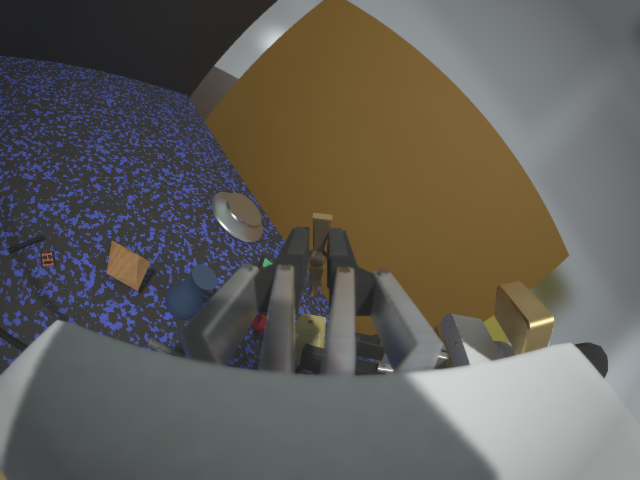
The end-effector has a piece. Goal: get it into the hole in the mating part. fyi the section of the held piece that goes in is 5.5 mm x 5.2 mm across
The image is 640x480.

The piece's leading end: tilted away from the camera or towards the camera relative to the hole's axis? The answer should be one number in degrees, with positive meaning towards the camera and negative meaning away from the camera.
-21.5
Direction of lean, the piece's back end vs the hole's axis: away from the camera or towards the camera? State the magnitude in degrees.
towards, 21.5°
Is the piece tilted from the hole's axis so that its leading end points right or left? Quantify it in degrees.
left, 2.9°
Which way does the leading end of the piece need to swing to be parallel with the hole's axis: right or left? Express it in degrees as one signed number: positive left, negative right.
-2.9
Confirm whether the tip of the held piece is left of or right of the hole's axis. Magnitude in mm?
right, 1 mm
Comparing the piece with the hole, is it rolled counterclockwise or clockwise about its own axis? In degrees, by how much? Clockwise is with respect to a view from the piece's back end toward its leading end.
Hard to tell from this view: probably between 9.0° clockwise and 47.0° counterclockwise. I'd look again from closer, or from another side.
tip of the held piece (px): (313, 293)
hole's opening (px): (310, 321)
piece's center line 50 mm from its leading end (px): (320, 236)
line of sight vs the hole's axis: 55.4°
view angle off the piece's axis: 40.4°
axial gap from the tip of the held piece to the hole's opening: 23 mm
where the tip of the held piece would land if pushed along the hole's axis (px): (312, 320)
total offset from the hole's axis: 1 mm
